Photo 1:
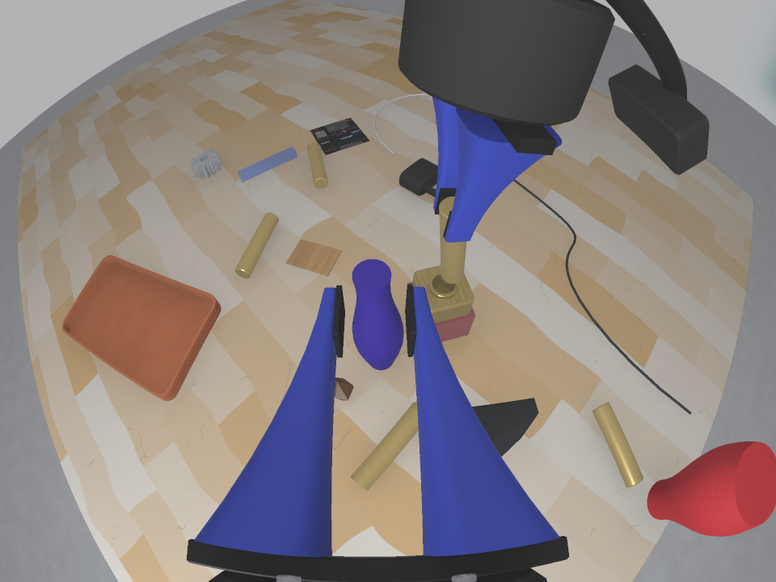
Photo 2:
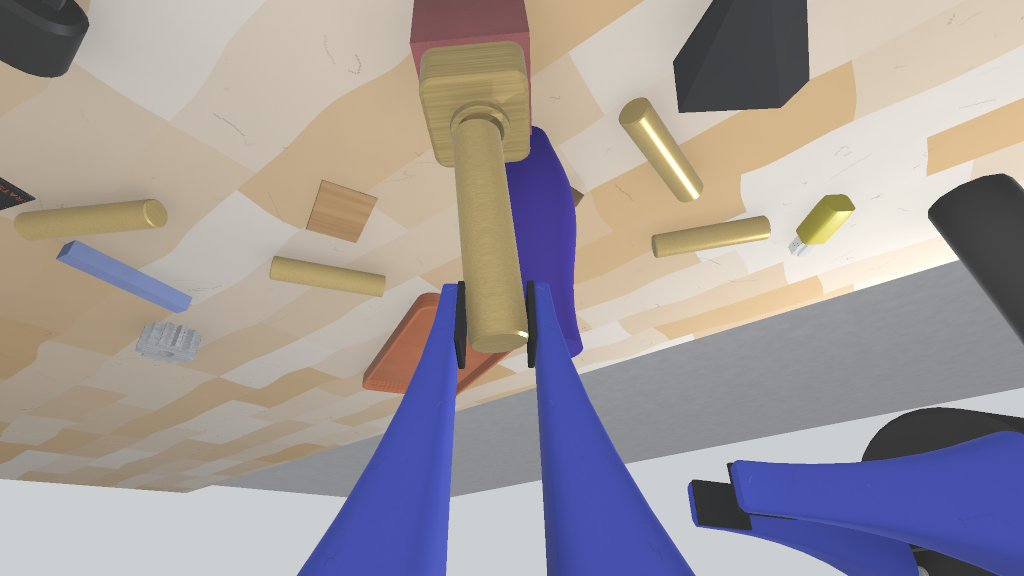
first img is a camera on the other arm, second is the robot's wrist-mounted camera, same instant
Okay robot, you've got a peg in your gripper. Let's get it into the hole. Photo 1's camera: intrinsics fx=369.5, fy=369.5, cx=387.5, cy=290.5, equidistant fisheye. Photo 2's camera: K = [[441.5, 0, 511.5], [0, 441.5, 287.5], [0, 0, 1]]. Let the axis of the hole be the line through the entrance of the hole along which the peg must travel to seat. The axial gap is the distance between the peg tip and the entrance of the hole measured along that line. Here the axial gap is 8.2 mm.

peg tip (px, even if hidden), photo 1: (452, 274)
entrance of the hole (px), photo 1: (443, 283)
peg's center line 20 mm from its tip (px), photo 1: (452, 258)
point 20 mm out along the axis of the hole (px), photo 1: (447, 266)
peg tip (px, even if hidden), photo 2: (476, 136)
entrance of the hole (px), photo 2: (480, 133)
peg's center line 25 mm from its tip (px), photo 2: (483, 200)
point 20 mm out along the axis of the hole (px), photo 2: (482, 175)
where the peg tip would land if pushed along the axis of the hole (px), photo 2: (475, 119)
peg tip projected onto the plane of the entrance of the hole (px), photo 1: (450, 280)
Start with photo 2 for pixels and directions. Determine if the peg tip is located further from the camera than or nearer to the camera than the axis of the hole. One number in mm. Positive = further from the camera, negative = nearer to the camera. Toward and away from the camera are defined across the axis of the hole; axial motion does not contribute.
-5.3
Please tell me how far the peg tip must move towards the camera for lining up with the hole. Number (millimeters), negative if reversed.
-5.3
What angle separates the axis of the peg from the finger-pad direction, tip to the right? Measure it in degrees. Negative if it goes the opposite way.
-6
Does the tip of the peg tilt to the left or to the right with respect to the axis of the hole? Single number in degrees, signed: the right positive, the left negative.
-3
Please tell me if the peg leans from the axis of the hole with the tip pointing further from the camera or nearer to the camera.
nearer
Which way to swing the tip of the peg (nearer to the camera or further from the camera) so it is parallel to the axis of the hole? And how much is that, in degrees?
7° further
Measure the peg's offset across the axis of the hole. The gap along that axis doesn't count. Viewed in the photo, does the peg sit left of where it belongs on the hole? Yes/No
Yes
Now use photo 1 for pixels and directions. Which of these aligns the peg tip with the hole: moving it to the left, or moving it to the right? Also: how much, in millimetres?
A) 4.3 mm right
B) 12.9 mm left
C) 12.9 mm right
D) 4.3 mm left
D
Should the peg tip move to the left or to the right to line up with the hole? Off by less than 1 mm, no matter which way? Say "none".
left
